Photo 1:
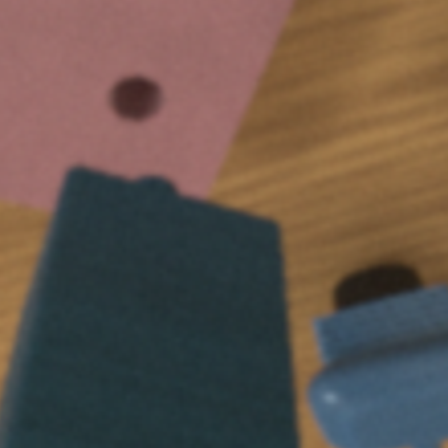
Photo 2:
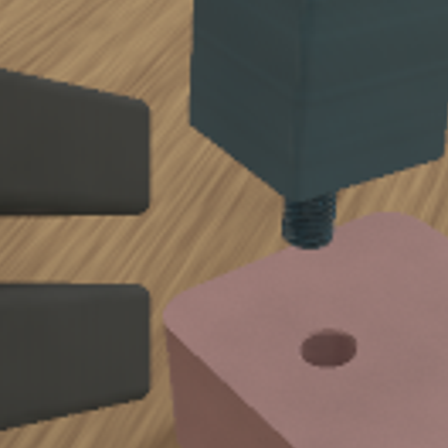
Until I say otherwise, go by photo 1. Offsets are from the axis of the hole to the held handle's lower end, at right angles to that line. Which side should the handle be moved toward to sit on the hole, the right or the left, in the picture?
left
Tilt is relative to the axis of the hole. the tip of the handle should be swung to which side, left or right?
left
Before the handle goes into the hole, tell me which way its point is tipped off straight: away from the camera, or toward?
Away
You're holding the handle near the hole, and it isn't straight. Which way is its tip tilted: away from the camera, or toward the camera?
away
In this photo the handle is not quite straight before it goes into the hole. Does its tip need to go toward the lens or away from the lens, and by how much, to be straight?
Toward the lens, 3.5°
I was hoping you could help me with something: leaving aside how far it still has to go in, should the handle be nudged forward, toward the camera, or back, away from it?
forward
